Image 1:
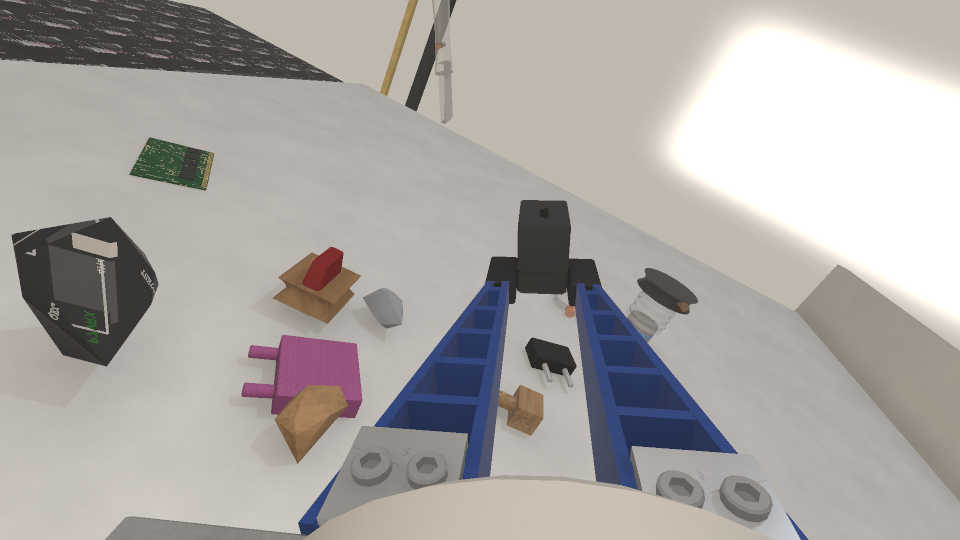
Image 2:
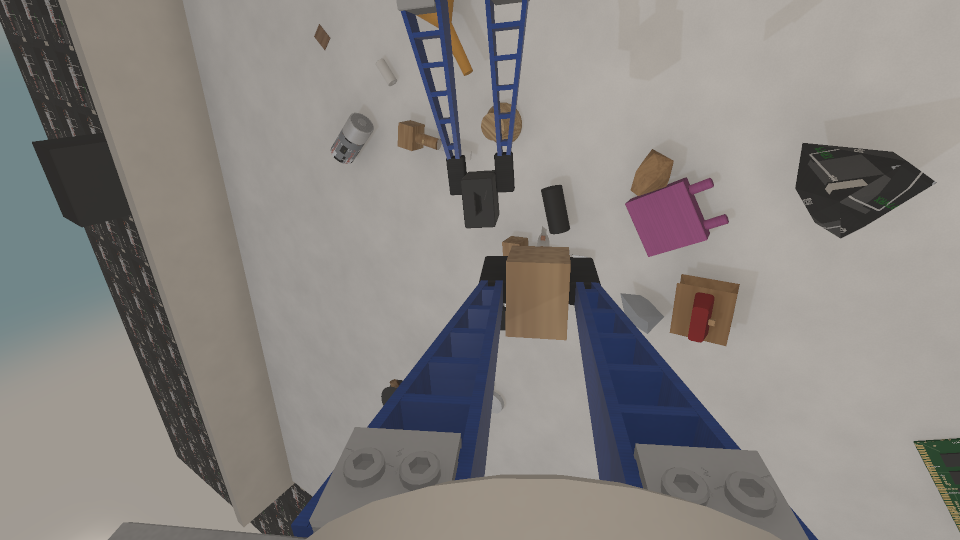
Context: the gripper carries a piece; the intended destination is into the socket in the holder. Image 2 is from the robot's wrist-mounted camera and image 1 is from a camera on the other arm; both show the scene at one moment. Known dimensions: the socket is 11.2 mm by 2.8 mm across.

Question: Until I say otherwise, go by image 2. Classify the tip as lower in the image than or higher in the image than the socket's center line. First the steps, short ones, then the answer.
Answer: Tip at (544, 236), socket at (478, 203)
Gap along the axis ≈ 27.2 mm
Pushed straight in, it lands at (544, 220)
Its miss has a component of 14.3 px down in the image
Scale that way ≈ 1.95 px/mm
Offset = 14.3 / 1.95 = 7.3 mm
=> lower
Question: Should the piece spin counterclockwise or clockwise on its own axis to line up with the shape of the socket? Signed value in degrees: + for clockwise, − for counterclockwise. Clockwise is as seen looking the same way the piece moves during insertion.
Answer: -4
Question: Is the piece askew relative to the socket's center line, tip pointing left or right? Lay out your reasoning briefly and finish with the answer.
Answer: Tip at (544, 236)
50 mm back along its center line: (540, 271)
If it were straight, that would be at (544, 281)
The difference has a component of 5.1 px left
At about 2.99 px/mm, that's 5.1 / 2.99 = 1.7 mm
Its rear end leans asin(1.7 / 50) = 2° that way, so its tip points right
=> right
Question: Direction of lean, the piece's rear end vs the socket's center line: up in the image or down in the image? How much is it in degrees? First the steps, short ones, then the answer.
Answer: Tip at (544, 236)
50 mm back along its center line: (540, 271)
If it were straight, that would be at (544, 281)
The difference has a component of 10.1 px up in the image
At about 2.73 px/mm, that's 10.1 / 2.73 = 3.7 mm
Its rear end leans asin(3.7 / 50) = 4° that way, so its tip points down in the image
=> up, 4°
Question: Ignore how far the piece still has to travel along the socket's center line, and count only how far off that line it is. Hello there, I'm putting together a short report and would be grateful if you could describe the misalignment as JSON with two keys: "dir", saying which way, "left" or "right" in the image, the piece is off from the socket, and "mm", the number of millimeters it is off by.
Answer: {"dir": "right", "mm": 33.1}
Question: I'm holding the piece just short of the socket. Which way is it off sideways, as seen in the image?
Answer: Right.
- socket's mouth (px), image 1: (544, 212)
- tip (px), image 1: (446, 120)
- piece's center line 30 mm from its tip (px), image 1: (441, 13)
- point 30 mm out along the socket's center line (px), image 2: (469, 219)
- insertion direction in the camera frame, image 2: [0.13, -0.37, 0.92]
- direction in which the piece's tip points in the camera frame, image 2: [0.16, -0.30, 0.94]
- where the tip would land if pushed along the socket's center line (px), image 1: (450, 201)
